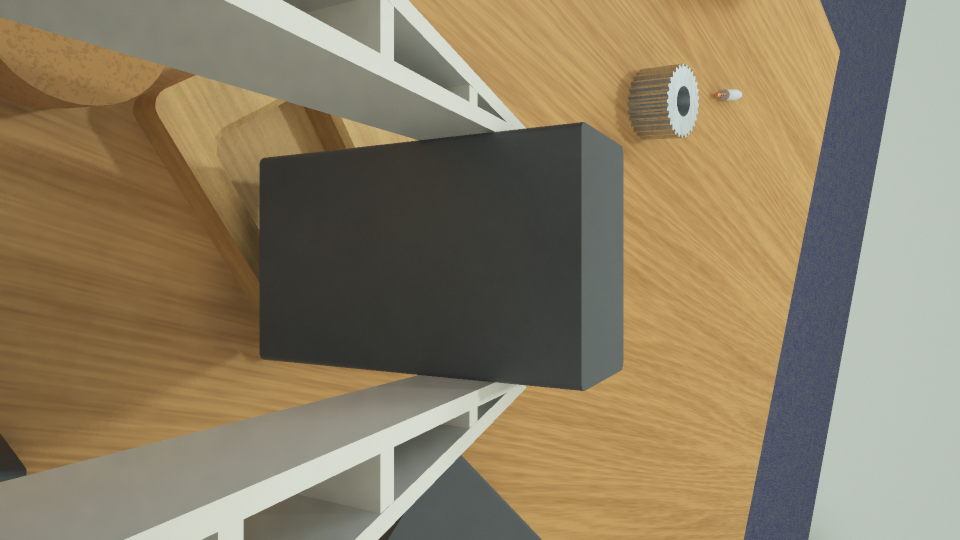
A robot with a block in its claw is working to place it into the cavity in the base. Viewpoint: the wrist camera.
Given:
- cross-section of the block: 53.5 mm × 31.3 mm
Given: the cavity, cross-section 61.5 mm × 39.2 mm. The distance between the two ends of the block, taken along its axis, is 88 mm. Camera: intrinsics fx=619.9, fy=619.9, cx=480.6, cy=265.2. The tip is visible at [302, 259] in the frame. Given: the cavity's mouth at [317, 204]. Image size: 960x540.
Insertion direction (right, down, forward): [-0.73, -0.10, 0.68]
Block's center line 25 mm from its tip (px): [373, 258]
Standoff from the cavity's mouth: 13.3 mm
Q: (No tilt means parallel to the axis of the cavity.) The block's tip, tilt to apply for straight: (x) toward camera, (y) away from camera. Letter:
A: y
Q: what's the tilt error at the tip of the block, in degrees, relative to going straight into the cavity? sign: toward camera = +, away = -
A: +15°
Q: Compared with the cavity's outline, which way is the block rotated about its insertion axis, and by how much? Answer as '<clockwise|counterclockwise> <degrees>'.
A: clockwise 35
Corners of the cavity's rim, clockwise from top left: [211, 142], [320, 84], [397, 251], [314, 319]
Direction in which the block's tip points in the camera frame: [-0.88, 0.00, 0.47]
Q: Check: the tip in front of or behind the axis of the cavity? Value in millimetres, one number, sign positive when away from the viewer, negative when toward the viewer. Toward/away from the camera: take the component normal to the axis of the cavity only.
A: -11.3
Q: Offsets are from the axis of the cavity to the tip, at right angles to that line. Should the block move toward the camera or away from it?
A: away
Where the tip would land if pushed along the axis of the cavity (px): [278, 255]
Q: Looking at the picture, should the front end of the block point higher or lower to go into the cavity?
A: higher
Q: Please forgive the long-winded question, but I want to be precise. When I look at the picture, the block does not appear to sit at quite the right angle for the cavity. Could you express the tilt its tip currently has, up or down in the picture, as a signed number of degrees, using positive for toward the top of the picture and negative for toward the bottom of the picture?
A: -6°
